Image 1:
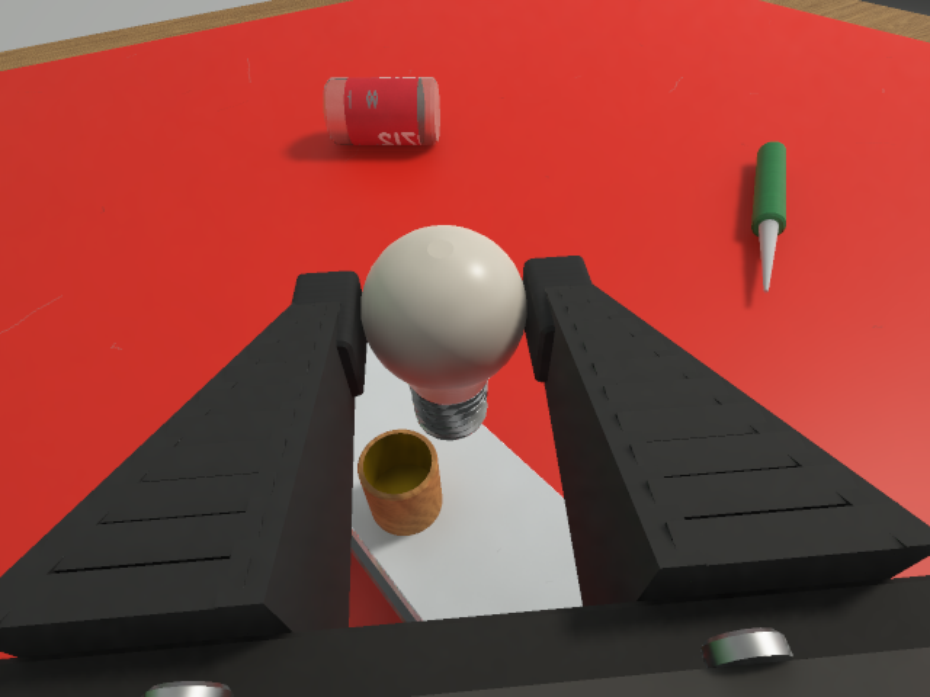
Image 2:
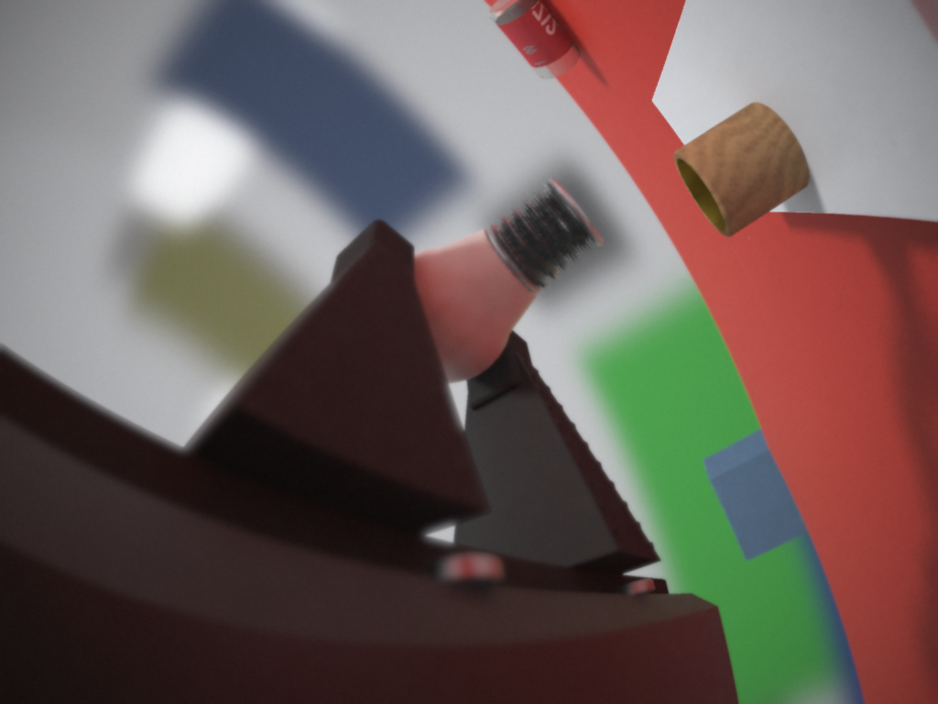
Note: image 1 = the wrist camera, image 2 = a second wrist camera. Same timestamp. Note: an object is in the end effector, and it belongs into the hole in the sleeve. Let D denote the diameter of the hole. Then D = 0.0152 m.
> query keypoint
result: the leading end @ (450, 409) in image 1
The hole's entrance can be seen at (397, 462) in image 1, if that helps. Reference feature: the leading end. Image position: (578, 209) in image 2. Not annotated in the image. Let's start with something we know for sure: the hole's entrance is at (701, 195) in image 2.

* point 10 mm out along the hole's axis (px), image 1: (391, 437)
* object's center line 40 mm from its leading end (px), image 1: (440, 254)
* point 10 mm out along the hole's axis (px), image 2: (656, 223)
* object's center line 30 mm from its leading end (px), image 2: (440, 318)
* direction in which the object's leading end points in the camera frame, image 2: [0.74, -0.56, -0.37]
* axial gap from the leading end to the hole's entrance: 20.1 mm
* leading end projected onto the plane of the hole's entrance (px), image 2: (679, 143)
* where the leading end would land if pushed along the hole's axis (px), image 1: (454, 462)
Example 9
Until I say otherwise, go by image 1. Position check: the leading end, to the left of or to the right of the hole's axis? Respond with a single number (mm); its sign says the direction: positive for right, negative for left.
12.3
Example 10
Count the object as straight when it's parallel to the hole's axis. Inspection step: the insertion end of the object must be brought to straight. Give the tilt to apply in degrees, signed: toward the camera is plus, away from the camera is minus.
6°
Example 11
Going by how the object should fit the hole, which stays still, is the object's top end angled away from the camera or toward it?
The top end is angled 6 degrees toward the camera.
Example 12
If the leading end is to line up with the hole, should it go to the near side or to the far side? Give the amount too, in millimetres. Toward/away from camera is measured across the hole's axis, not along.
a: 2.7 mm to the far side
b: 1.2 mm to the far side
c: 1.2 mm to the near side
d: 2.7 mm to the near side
a
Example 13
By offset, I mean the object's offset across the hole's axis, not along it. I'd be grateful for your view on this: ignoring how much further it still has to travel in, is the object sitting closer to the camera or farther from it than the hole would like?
closer
